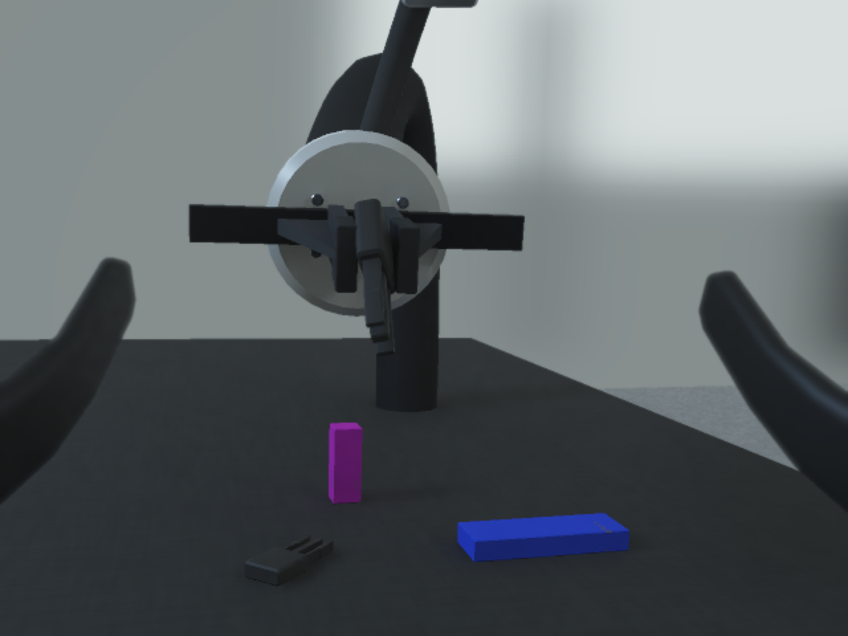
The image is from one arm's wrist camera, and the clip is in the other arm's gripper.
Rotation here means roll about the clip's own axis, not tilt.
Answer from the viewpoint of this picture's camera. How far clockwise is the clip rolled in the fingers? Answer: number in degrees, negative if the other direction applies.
-17
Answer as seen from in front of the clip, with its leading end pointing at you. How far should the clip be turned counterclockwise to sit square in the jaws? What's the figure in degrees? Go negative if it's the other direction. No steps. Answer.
-17
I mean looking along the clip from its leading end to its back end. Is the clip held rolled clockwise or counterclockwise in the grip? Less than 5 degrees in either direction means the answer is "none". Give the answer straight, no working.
Counterclockwise
